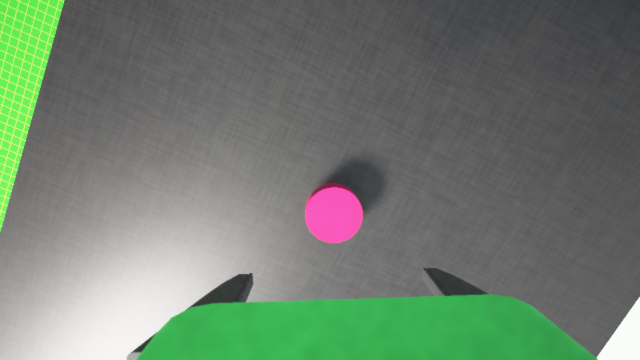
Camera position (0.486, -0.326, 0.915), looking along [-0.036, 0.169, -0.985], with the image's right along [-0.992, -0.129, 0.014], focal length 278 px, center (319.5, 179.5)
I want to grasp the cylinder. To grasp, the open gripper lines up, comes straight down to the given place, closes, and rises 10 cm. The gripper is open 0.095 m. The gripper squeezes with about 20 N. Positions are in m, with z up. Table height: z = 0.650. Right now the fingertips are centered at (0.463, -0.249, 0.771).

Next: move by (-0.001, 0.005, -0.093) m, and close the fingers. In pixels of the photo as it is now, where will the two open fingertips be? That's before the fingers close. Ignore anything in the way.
(277, 229) and (383, 226)

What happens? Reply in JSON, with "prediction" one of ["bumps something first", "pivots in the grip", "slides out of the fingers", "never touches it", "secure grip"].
{"prediction": "never touches it"}
